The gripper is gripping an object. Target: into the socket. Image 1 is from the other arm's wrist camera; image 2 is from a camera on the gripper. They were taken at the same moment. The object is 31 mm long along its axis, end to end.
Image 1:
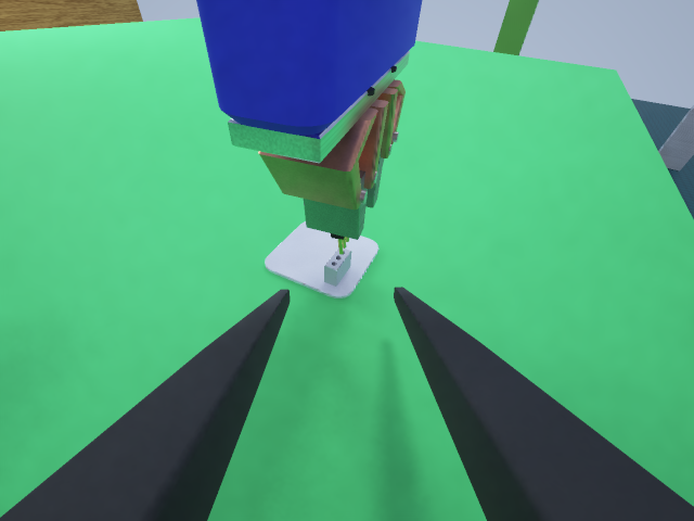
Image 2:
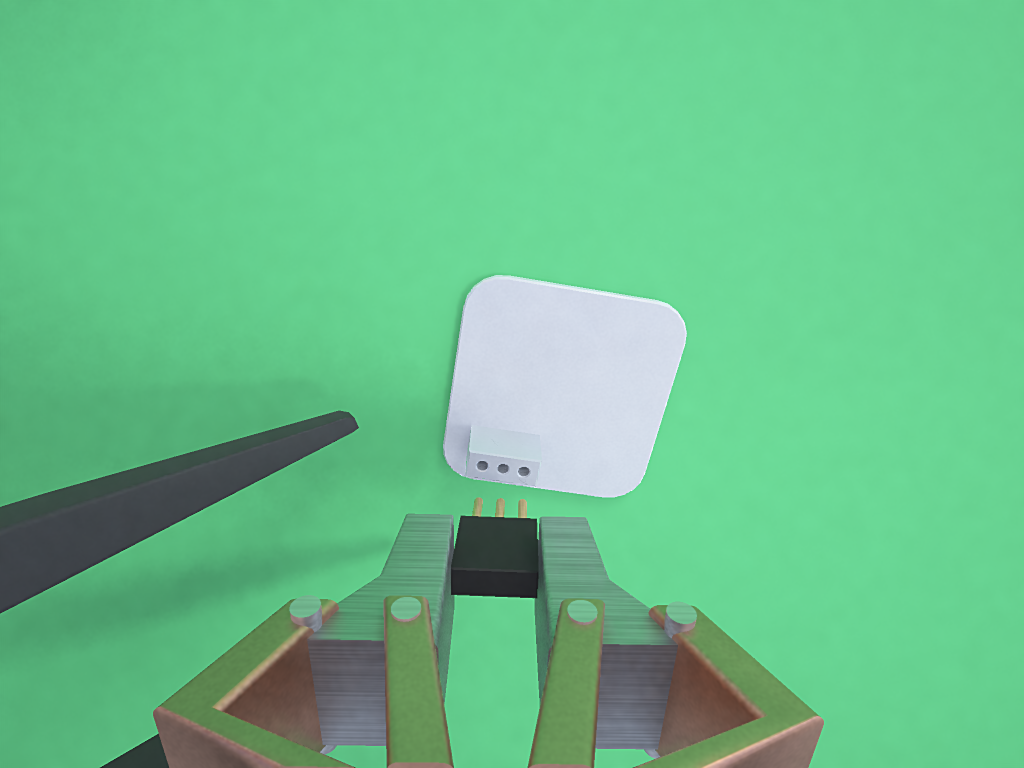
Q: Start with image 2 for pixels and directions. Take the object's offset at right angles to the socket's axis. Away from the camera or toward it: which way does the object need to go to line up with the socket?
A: toward

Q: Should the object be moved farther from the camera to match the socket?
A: No

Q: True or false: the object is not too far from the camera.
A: False

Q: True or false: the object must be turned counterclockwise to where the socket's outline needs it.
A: False

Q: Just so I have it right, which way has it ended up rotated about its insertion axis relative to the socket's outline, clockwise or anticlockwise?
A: Anticlockwise

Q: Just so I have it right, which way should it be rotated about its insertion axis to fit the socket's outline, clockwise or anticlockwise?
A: Clockwise

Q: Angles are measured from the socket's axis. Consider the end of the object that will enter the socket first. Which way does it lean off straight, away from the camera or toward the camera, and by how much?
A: Away from the camera, 7°

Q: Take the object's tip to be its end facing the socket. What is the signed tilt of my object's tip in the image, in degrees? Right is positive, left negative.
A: 2°

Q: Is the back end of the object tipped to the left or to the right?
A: left

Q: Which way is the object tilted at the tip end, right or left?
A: Right
